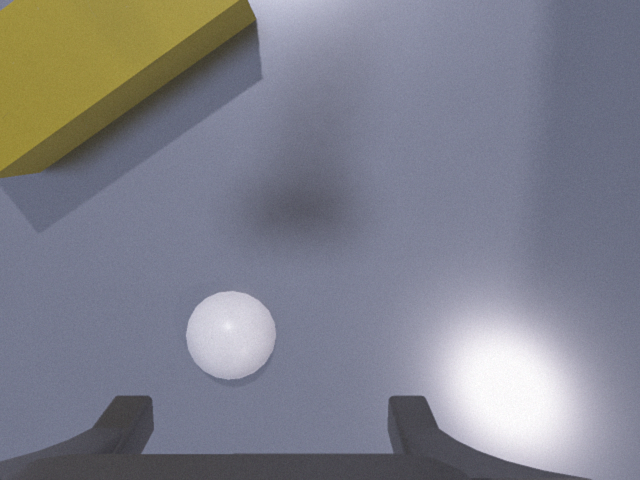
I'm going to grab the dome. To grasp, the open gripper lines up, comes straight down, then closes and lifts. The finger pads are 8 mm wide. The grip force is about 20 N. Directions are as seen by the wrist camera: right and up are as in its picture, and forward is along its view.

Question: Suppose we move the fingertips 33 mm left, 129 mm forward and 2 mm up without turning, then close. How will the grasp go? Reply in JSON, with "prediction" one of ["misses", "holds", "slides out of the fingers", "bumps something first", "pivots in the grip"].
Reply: {"prediction": "slides out of the fingers"}

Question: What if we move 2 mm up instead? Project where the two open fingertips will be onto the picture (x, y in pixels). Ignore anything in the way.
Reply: [153, 405] and [387, 405]

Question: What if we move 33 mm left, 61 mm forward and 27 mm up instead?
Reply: [120, 286] and [279, 287]

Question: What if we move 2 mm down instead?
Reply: [153, 422] and [387, 422]

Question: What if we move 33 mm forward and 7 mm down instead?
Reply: [187, 400] and [373, 401]

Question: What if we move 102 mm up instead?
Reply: [153, 16] and [387, 19]

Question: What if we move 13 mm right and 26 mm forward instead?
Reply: [224, 385] and [419, 385]

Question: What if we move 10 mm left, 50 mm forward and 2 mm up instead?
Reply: [171, 359] and [341, 359]

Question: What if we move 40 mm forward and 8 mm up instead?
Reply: [192, 348] and [371, 349]
